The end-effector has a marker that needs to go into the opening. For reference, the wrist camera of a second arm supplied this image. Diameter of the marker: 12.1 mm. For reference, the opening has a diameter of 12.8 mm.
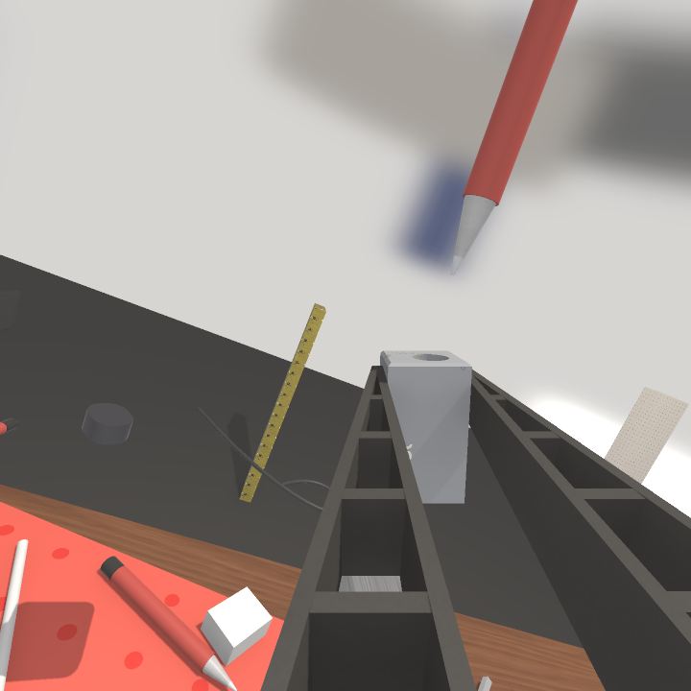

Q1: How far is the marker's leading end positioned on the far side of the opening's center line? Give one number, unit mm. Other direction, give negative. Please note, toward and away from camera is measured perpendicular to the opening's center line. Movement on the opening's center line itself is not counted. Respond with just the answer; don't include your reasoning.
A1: 3

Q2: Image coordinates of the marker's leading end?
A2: (452, 275)

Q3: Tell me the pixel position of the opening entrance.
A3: (430, 357)

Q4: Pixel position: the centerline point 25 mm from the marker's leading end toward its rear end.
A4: (479, 201)

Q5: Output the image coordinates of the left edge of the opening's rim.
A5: (412, 356)

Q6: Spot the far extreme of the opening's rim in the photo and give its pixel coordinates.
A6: (430, 354)

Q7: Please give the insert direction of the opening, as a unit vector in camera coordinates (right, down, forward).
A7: [0.00, 0.99, 0.15]

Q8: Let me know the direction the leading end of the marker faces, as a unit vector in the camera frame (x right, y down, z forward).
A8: [-0.29, 0.93, 0.24]

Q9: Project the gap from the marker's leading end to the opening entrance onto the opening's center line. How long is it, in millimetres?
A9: 29 mm

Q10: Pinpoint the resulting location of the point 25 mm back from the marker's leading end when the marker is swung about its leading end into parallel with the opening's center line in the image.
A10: (455, 199)

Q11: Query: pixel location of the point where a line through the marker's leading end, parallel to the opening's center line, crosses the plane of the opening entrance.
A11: (448, 356)
